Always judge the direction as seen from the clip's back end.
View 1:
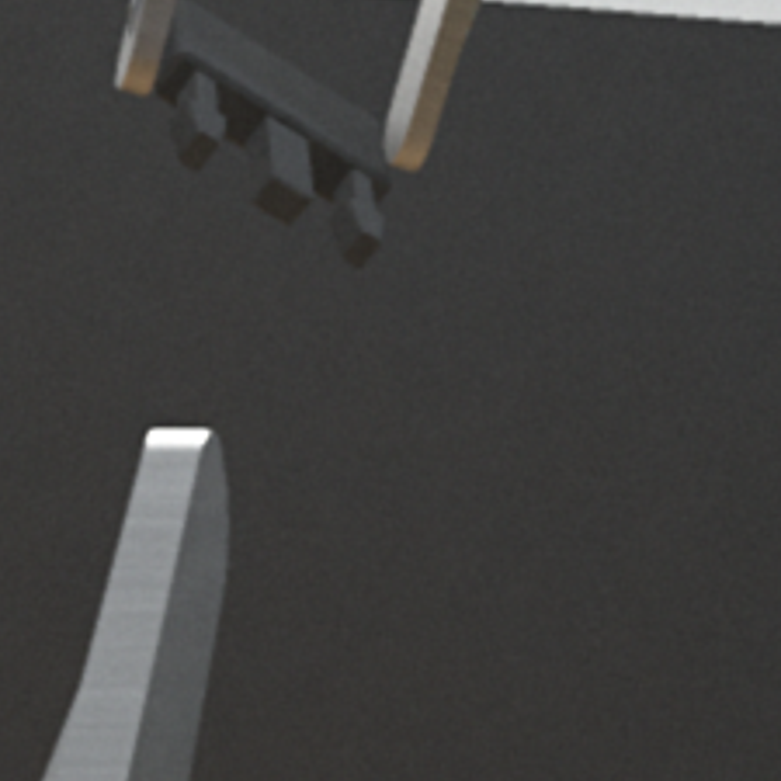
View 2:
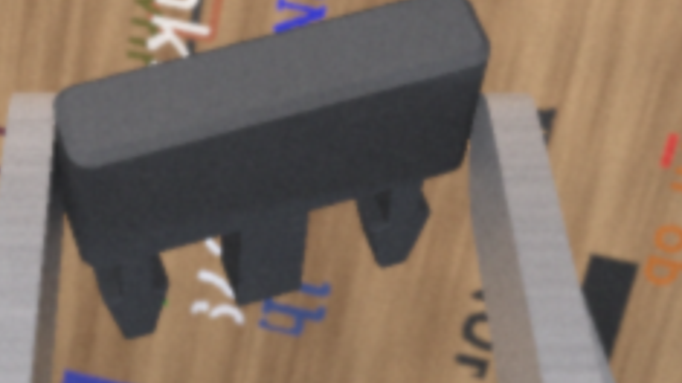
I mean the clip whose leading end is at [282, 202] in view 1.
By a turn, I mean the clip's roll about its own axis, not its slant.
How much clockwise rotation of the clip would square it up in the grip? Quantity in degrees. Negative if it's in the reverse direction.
+17.5

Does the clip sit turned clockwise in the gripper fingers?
No
